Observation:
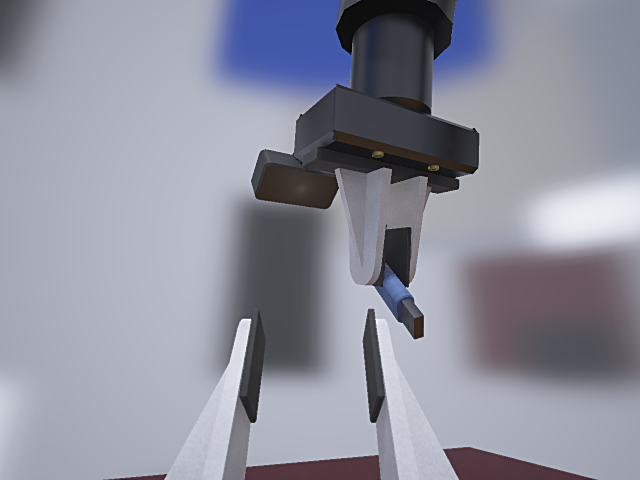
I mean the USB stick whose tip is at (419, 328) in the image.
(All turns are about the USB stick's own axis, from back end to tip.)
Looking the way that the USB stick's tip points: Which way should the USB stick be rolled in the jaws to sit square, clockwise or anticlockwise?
anticlockwise
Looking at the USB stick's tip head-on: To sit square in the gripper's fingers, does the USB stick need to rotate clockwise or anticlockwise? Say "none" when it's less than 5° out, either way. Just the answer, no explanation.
clockwise
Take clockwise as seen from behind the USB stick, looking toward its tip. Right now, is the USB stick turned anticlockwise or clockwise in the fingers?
clockwise
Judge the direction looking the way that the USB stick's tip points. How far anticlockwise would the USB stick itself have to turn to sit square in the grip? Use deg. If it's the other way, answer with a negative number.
25
